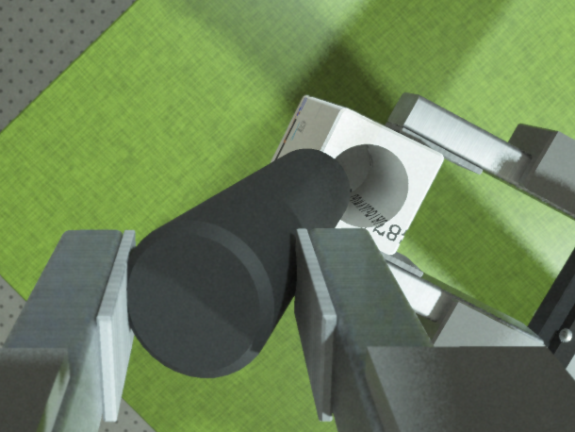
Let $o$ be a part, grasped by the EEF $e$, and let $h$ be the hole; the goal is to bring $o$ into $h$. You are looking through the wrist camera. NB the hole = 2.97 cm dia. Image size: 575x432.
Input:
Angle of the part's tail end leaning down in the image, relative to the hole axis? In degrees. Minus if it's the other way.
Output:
-1
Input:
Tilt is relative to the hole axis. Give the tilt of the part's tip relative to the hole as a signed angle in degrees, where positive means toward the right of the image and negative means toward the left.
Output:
+18°
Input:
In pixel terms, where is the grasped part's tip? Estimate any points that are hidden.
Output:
[308, 189]
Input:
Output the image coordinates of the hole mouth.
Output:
[366, 186]
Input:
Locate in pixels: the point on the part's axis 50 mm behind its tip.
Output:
[277, 220]
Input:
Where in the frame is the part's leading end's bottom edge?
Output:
[308, 224]
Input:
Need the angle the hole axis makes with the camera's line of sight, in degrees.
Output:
17°
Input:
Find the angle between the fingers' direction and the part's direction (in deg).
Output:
20°
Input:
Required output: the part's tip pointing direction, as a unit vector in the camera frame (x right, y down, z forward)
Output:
[0.32, -0.09, 0.94]
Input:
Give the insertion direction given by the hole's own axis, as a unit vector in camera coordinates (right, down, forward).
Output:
[0.01, -0.11, 0.99]
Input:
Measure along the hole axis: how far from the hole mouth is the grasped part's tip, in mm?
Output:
4.6 mm
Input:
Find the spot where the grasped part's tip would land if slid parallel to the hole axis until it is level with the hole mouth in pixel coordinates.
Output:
[306, 186]
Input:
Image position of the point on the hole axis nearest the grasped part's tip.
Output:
[369, 188]
